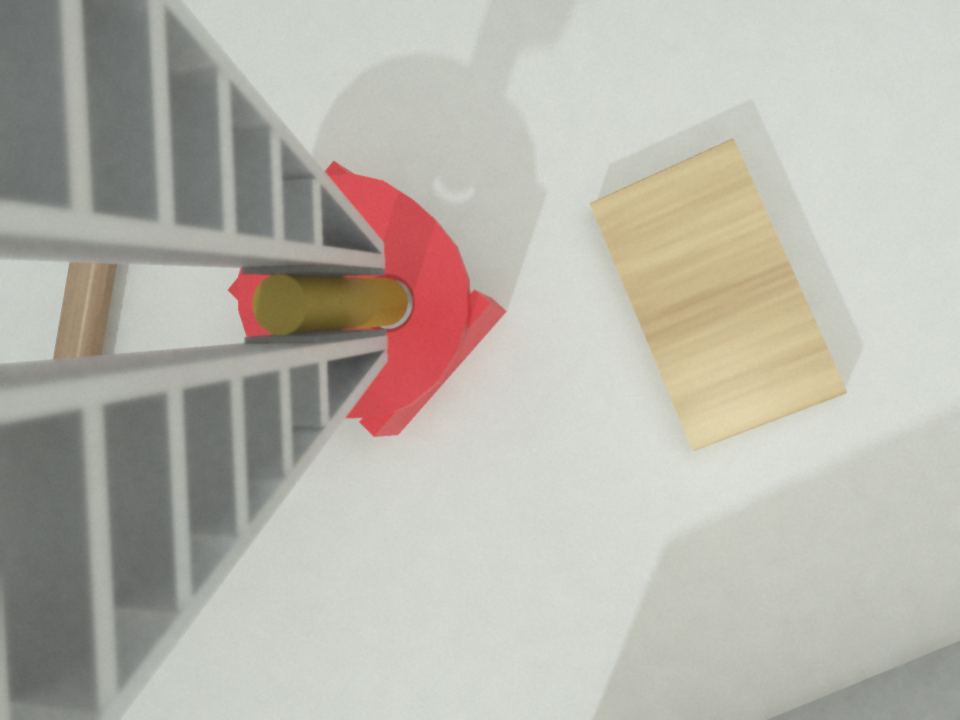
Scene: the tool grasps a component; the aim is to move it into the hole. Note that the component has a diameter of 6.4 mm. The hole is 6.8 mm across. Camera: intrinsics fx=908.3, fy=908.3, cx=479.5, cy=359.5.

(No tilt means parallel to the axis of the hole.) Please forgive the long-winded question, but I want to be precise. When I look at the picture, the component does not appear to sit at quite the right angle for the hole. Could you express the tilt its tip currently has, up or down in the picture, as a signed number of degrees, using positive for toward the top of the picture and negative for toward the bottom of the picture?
+7°
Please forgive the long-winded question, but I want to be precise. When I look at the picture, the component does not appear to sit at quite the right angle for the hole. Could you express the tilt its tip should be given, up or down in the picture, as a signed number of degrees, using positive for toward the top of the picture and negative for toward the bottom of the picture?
-7°
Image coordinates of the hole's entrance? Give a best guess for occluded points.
(387, 303)
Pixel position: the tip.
(385, 302)
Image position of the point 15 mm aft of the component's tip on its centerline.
(336, 303)
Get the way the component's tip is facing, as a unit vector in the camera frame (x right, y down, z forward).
[0.29, -0.07, 0.95]
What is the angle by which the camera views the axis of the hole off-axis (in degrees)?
22
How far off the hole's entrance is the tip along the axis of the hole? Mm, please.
1 mm
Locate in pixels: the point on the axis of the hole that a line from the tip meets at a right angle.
(385, 302)
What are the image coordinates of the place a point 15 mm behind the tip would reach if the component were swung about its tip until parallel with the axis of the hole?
(340, 287)
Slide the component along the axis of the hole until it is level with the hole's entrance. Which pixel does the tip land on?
(387, 302)
